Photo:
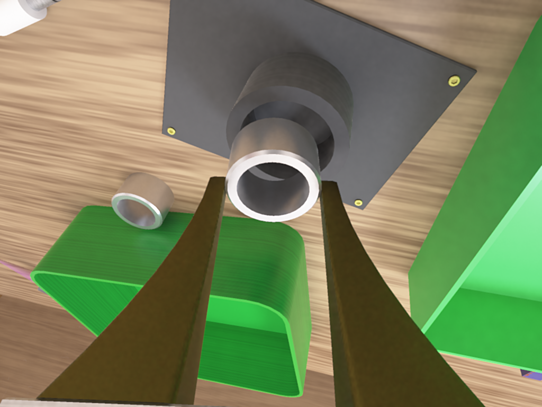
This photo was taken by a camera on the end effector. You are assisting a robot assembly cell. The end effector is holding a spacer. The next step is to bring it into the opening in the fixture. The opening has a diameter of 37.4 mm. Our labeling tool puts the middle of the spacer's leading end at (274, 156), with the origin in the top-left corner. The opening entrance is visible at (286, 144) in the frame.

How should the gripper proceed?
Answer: Swing the spacer's back end 9.8° left and 4.6° to the far side, pivoting on its leading end. Shift the spacer 2.9 mm right. Then guide it straight in.
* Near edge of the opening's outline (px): (299, 103)
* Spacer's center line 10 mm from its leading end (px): (273, 173)
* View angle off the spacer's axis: 36.9°
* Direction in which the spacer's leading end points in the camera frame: [0.03, -0.71, 0.71]
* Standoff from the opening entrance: 7.9 mm
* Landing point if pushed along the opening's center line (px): (278, 143)
